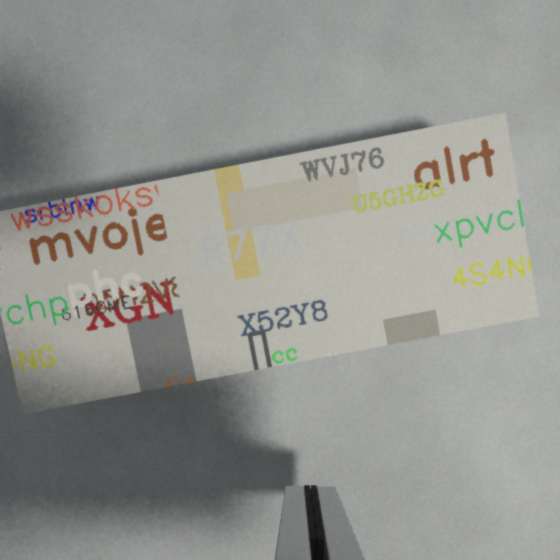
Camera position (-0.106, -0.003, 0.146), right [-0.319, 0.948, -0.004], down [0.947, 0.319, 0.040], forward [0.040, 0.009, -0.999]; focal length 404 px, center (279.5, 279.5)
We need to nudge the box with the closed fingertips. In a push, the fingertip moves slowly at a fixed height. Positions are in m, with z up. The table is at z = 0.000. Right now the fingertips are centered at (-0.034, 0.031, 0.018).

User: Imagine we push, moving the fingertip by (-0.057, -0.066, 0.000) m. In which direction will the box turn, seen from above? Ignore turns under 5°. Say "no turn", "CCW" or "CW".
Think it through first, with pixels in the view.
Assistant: The push goes from (309, 507) to (169, 274).
In the view, it goes mostly up.
The center of mass is at (262, 265).
The push's line passes left of the center of mass.
Pushing up, left of the center of mass, turns it clockwise.
Answer: CW

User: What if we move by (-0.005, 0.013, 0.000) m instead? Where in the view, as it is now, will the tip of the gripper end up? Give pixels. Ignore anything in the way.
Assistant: (352, 505)
